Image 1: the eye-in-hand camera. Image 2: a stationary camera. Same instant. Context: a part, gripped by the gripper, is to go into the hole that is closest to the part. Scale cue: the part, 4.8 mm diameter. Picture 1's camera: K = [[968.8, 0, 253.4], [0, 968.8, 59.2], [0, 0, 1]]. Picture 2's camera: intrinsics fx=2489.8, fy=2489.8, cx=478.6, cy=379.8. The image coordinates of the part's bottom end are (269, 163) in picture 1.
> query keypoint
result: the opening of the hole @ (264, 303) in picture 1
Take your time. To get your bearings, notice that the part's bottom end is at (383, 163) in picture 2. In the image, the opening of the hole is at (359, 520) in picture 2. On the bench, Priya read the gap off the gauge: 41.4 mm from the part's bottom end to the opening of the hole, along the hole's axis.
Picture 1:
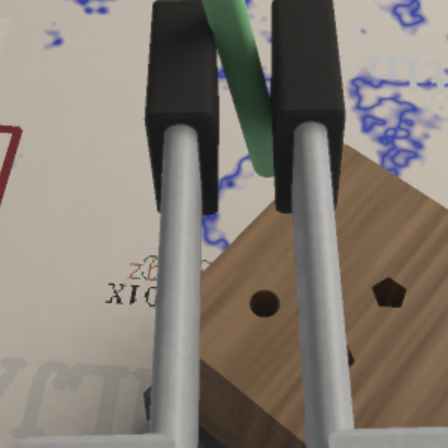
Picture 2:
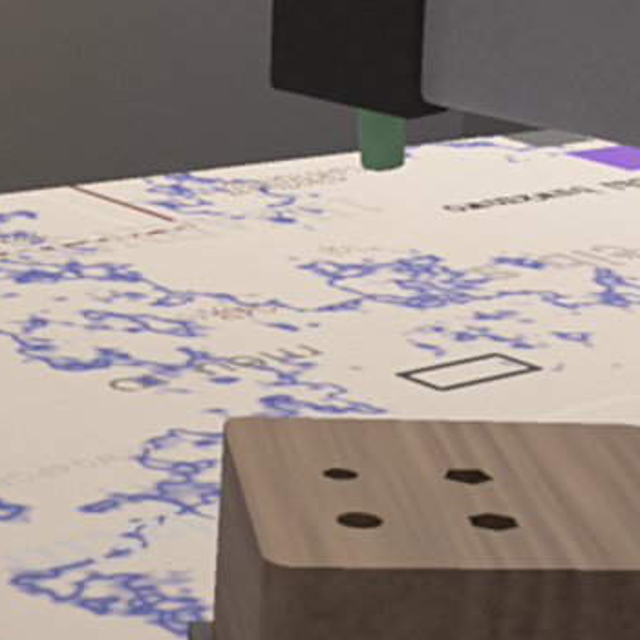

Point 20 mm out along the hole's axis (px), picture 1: (269, 242)
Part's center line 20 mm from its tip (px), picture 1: (243, 71)
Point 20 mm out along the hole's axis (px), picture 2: (371, 351)
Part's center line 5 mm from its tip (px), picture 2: (380, 119)
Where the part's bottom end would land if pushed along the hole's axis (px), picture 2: (357, 522)
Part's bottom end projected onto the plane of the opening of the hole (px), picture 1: (259, 305)
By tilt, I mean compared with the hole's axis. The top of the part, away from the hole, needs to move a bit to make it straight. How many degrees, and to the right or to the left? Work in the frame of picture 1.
12° to the right
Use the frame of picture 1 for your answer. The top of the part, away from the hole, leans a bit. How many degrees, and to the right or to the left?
12° to the left
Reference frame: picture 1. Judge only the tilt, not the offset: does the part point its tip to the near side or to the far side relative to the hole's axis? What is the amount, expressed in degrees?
1° to the far side
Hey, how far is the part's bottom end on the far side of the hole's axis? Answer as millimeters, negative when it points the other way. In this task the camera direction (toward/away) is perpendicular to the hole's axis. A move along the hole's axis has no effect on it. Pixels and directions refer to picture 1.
-0.4
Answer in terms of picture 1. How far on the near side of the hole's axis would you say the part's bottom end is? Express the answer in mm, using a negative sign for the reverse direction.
0.4
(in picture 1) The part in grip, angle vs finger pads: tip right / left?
Right
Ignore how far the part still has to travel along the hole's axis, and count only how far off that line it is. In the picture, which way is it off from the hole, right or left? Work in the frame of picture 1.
left
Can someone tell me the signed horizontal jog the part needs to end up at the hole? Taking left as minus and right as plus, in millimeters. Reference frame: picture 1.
+0.8 mm
